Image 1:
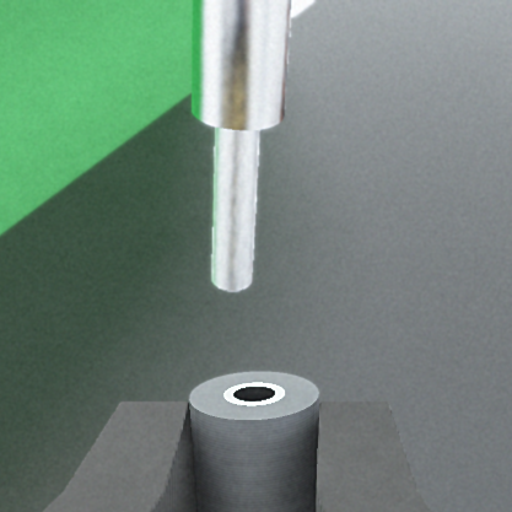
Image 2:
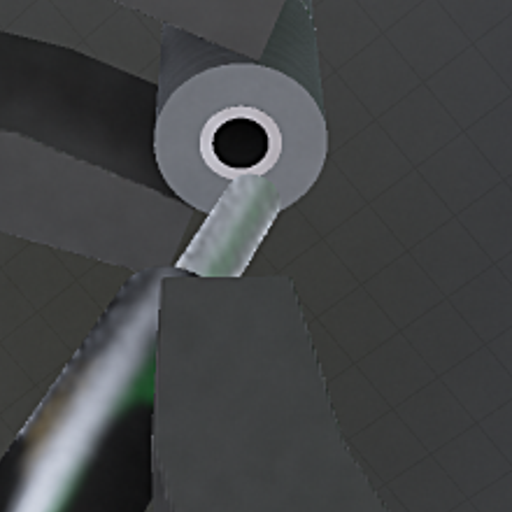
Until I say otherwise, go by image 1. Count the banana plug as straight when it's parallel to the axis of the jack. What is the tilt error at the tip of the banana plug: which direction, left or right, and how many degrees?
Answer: Left, 4°
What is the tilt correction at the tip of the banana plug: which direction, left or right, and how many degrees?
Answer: Right, 4°
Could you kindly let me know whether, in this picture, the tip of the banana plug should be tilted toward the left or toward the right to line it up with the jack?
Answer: The tip should be tilted toward the right.
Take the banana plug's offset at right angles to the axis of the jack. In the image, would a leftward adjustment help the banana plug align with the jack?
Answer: No
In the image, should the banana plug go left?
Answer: No
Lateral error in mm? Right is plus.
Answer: -1.8 mm
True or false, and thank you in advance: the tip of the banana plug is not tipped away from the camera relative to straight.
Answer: False
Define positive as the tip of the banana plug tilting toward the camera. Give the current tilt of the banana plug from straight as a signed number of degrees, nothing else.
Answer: -17
